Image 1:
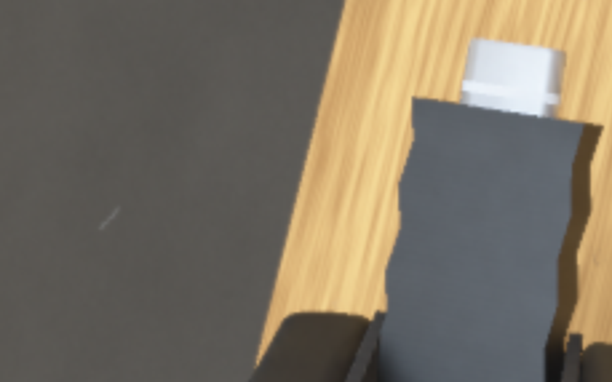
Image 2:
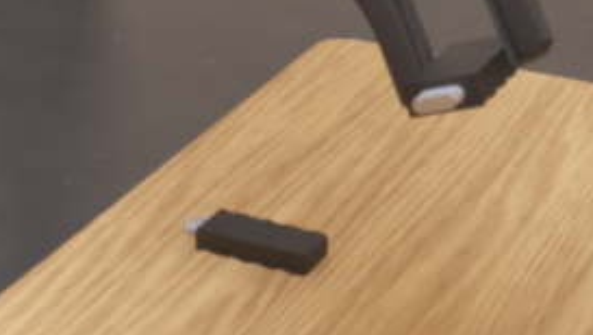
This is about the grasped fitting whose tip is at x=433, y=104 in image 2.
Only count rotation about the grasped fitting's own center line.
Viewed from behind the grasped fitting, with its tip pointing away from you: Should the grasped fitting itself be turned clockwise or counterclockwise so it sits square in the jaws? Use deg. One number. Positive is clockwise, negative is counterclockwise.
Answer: +14
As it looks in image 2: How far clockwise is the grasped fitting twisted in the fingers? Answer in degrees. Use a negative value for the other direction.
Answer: +14
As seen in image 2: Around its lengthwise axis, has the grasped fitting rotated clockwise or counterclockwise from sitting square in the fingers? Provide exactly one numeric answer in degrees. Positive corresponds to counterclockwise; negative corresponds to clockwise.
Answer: -14
